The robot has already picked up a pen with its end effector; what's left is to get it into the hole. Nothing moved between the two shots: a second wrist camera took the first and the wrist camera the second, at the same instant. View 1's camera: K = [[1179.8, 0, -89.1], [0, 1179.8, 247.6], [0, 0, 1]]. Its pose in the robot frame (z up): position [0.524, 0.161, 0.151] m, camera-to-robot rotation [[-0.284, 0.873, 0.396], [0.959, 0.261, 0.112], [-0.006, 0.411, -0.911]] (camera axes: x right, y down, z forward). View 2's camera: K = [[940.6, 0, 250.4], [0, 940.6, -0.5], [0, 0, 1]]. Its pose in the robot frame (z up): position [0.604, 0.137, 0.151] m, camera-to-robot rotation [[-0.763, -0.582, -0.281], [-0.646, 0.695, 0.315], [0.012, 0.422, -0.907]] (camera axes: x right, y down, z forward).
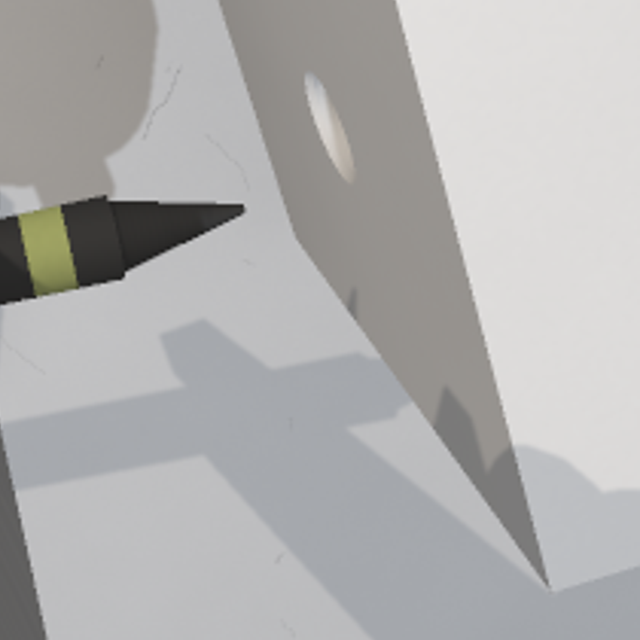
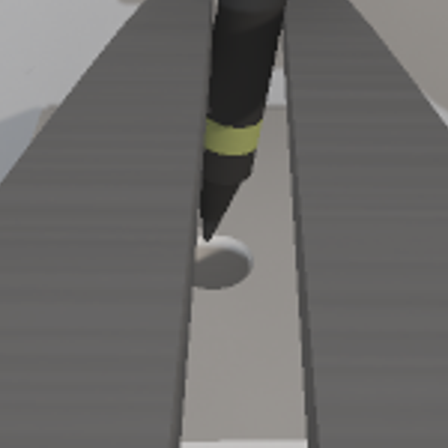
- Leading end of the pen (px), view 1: [244, 208]
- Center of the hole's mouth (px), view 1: [329, 127]
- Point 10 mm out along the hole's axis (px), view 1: [228, 166]
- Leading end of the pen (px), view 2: [206, 240]
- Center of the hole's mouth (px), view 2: [213, 261]
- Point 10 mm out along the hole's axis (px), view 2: [213, 204]
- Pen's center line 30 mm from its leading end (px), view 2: [245, 38]
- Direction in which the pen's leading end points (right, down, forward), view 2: [-0.17, 0.90, 0.41]
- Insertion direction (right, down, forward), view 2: [-0.01, 0.91, 0.42]
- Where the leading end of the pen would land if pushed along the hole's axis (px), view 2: [207, 303]
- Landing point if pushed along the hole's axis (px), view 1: [361, 164]
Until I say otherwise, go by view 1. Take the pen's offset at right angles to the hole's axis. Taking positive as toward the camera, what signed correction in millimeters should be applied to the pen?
-7.5 mm
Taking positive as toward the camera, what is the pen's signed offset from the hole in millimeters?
+7.5 mm
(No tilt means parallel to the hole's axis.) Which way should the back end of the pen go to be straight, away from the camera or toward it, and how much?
Away from the camera, 4 degrees.
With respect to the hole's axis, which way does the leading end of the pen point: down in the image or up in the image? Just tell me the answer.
Down
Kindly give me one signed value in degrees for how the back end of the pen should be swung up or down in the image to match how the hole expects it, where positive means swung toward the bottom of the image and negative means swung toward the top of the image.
+9°
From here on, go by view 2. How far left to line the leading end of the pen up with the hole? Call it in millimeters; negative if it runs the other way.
-0.9
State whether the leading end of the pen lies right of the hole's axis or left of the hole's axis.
Left
